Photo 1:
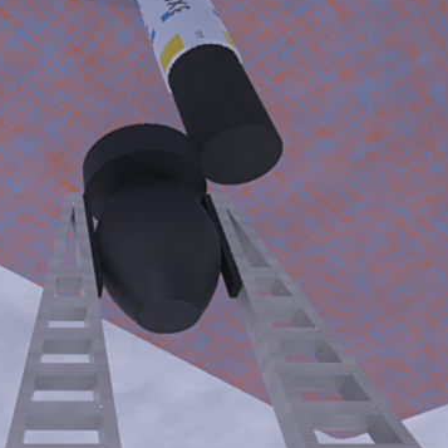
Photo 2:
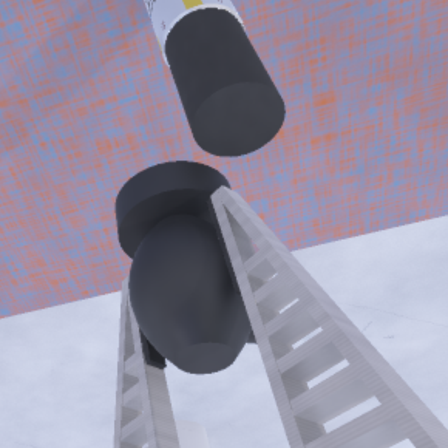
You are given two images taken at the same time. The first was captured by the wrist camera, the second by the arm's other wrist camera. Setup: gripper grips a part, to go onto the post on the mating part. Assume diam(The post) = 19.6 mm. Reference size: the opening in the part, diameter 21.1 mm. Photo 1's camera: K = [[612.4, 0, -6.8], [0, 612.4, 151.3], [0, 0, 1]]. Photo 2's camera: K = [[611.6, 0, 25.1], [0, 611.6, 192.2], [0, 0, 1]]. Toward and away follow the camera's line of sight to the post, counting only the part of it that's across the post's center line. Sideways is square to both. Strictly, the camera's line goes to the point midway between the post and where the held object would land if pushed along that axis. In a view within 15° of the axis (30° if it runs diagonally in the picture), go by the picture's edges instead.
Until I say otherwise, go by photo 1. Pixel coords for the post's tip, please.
x=240, y=156
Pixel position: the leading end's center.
x=139, y=166
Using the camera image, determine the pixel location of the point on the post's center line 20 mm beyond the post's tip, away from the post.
x=268, y=219
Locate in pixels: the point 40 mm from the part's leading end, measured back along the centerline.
x=167, y=312
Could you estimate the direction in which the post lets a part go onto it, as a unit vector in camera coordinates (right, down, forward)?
[0.00, -0.67, 0.74]
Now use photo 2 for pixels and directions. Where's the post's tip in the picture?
x=238, y=121
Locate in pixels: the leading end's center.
x=172, y=203
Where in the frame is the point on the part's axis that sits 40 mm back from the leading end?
x=204, y=354
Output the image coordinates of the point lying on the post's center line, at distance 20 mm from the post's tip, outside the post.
x=265, y=182
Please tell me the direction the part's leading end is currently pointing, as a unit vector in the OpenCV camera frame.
[0.02, -0.70, 0.71]
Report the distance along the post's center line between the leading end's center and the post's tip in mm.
2.5 mm
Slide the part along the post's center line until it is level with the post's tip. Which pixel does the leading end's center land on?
x=170, y=195
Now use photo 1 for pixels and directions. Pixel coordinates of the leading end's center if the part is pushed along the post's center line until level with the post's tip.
x=138, y=159
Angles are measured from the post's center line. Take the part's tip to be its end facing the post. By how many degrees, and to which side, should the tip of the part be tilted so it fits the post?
2.5° to the left
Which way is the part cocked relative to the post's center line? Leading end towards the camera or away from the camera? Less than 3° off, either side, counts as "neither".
neither
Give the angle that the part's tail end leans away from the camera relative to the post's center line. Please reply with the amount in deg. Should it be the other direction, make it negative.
-1.2
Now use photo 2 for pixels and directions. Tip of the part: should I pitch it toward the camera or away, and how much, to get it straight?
Away, 1.6°
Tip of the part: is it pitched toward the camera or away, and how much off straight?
Toward, 1.6°
